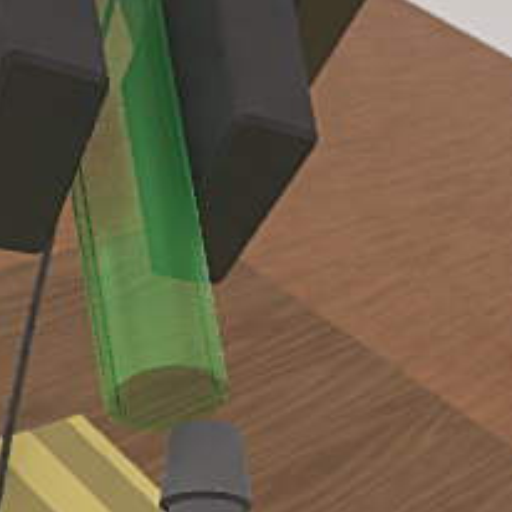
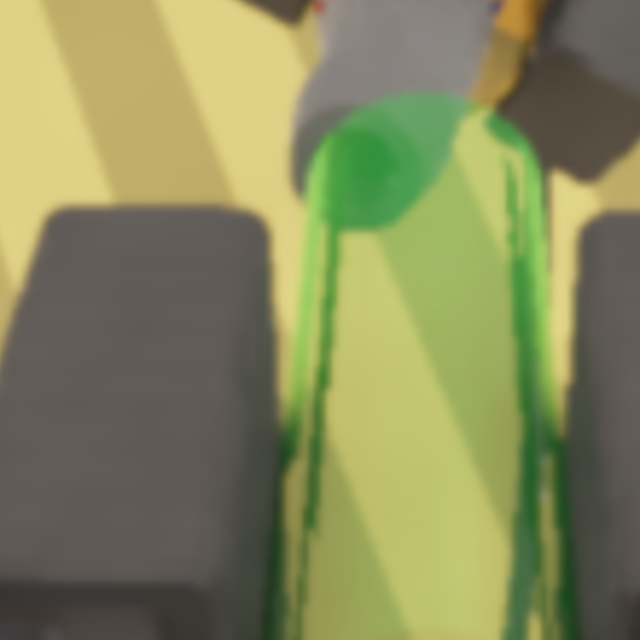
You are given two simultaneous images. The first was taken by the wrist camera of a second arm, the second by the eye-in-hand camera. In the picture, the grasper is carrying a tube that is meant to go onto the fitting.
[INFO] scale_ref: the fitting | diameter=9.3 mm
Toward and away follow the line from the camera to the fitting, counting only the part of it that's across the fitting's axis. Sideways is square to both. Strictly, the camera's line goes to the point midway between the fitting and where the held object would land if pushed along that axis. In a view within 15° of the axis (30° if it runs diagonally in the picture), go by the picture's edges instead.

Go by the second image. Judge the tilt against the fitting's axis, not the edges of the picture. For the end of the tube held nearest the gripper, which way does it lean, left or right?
right
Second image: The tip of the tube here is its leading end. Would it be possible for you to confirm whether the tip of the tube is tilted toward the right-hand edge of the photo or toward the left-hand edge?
It is tilted toward the left-hand edge.
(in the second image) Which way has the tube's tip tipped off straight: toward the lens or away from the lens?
Toward the lens, by 5.6°.
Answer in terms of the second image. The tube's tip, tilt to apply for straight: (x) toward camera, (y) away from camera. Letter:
y
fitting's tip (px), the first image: (206, 434)
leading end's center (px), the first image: (167, 403)
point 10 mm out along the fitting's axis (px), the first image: (207, 333)
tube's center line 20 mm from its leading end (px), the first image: (135, 211)
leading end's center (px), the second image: (424, 195)
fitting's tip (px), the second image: (354, 169)
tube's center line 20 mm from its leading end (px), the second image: (422, 417)
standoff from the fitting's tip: 2.4 mm
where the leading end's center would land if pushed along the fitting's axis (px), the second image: (429, 180)
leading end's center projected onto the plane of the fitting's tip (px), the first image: (167, 428)
